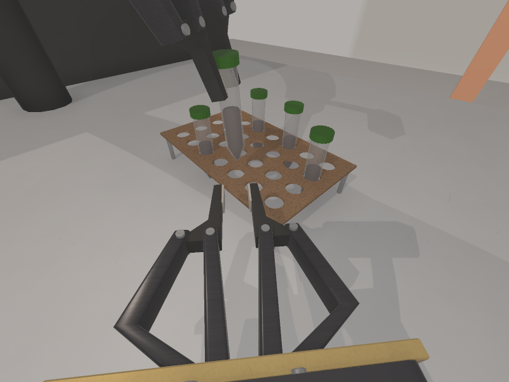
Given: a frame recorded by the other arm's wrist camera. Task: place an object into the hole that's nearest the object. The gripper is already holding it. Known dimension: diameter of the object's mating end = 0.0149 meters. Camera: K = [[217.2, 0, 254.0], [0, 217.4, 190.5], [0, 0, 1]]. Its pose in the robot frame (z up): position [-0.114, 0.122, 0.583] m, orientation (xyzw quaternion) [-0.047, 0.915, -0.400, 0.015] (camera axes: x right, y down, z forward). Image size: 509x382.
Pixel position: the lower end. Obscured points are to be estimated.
(237, 159)
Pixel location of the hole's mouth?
(235, 172)
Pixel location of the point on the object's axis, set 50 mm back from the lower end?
(230, 102)
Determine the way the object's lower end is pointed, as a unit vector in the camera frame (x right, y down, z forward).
[0.05, 0.70, 0.71]
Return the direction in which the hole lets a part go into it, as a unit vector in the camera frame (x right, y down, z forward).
[-0.01, 0.73, 0.68]
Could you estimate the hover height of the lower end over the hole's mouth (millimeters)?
16.0 mm
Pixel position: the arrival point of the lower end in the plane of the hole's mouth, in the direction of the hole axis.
(238, 173)
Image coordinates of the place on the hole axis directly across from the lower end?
(234, 158)
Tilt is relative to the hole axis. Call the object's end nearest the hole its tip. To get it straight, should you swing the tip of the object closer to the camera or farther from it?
closer
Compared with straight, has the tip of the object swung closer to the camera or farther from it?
farther
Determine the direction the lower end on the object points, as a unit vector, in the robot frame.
[-0.06, -0.06, -1.00]
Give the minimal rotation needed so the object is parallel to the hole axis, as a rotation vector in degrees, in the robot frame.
[3, -3, 0]
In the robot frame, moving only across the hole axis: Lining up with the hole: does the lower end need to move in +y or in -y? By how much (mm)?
-y, 0.8 mm
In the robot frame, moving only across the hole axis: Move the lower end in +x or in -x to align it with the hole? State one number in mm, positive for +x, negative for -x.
+2.4
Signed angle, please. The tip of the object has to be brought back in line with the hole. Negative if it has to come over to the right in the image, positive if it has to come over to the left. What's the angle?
4°
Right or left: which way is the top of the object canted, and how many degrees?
Left, 4 degrees
